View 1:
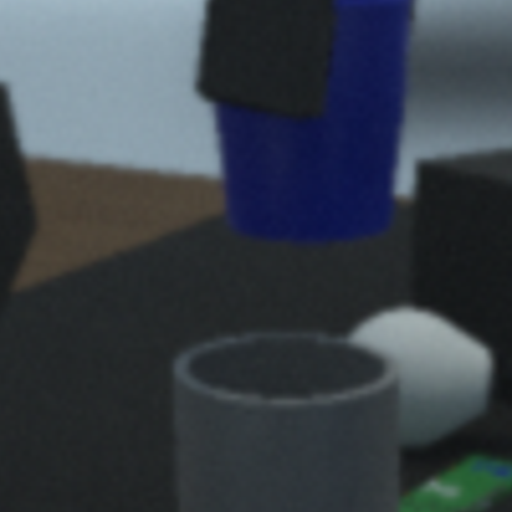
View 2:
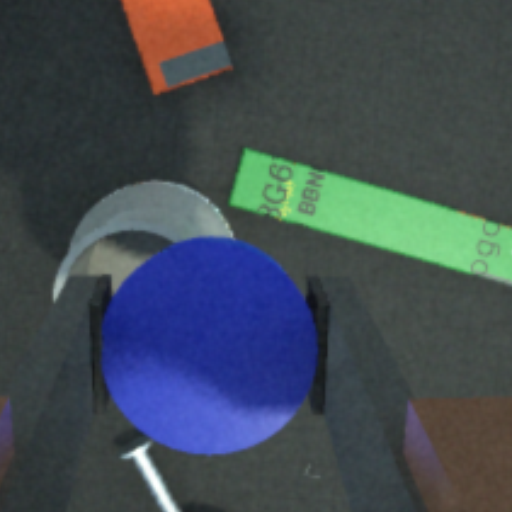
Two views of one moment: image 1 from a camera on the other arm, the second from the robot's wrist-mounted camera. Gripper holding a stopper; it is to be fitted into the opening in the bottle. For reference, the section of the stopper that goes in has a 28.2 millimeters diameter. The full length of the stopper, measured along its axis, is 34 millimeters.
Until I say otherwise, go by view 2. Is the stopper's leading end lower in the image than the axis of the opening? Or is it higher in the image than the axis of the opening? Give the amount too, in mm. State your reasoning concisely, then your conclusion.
Leading end at (215, 307), opening at (134, 302)
Gap along the axis ≈ 17.4 mm
Pushed straight in, it lands at (216, 290)
Its miss has a component of 12.3 px up in the image
Scale that way ≈ 5.09 px/mm
Offset = 12.3 / 5.09 = 2.4 mm
=> 2.4 mm higher

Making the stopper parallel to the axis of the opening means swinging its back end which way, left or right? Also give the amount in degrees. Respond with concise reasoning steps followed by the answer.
Leading end at (215, 307)
30 mm back along its center line: (209, 345)
If it were straight, that would be at (213, 346)
The difference has a component of 4.1 px left
At about 7.12 px/mm, that's 4.1 / 7.12 = 0.6 mm
Its back end leans asin(0.6 / 30) = 1° that way, so its leading end points right
=> 1 degree right
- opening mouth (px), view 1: (286, 366)
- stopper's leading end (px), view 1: (309, 222)
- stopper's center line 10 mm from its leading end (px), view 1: (309, 156)
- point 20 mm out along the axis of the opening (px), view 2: (122, 323)
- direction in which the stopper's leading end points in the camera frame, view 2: [0.01, -0.13, 0.99]
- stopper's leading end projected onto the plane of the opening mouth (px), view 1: (310, 334)

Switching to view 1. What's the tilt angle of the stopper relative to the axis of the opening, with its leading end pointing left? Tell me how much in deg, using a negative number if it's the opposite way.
-1

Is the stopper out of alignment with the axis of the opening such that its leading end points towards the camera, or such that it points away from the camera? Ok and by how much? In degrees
1 degree away

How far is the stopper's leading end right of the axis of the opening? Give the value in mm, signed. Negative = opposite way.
3.4

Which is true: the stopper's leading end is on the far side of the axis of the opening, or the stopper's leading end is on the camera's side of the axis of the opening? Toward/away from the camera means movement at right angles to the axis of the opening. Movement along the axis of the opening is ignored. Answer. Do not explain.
far side

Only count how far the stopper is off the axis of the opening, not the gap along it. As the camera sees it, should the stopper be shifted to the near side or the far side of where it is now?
the near side
